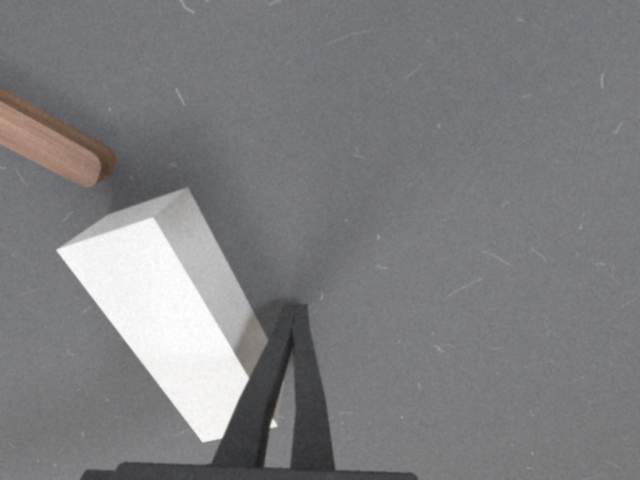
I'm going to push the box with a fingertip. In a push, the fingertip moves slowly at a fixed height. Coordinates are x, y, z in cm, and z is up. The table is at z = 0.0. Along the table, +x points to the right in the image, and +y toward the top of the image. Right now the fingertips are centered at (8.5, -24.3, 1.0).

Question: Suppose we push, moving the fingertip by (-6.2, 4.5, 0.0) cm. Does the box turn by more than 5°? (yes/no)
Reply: yes
